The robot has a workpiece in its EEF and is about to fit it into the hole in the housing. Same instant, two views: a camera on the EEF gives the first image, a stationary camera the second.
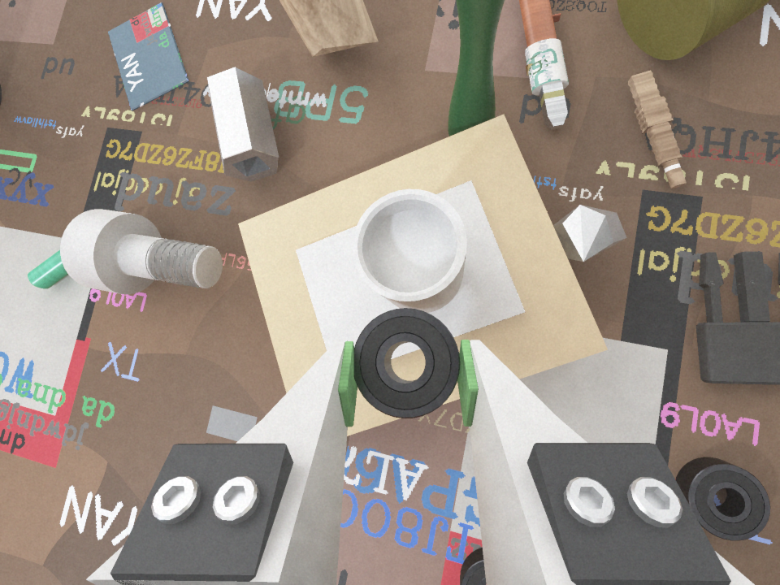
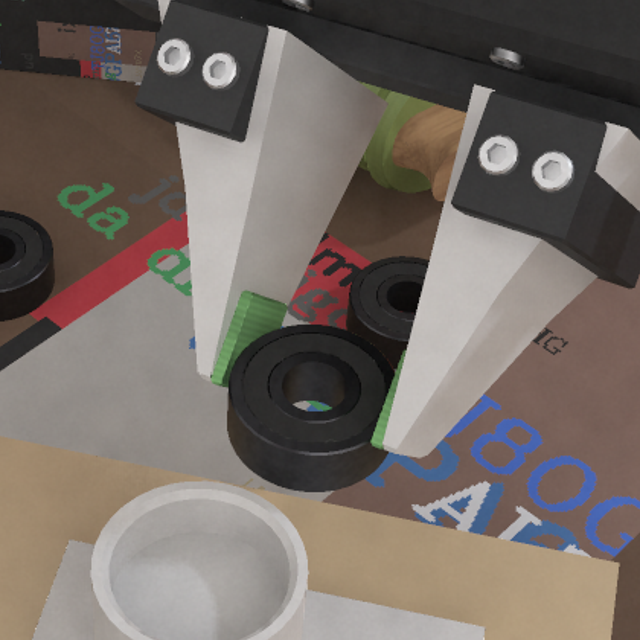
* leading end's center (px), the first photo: (409, 361)
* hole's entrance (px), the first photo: (408, 244)
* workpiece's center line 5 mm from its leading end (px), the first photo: (407, 361)
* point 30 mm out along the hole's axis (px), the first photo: (390, 204)
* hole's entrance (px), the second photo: (199, 566)
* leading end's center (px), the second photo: (310, 425)
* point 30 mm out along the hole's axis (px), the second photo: (202, 433)
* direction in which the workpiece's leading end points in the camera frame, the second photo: [-0.04, 0.65, 0.76]
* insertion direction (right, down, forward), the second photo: [-0.04, 0.67, 0.74]
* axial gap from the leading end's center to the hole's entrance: 1 mm
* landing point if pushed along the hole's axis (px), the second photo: (310, 427)
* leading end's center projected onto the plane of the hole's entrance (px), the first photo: (409, 361)
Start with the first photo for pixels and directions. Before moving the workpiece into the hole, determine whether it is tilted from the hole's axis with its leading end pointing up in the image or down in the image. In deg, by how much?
down, 1 degree
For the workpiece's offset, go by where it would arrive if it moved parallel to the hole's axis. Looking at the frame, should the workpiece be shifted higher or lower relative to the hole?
Higher
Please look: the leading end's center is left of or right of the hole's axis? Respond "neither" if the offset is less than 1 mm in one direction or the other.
neither
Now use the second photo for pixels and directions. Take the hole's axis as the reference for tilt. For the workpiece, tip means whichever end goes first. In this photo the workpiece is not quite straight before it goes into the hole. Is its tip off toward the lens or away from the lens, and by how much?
Away from the lens, 2°
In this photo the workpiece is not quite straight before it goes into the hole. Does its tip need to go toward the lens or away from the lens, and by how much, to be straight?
Toward the lens, 2°
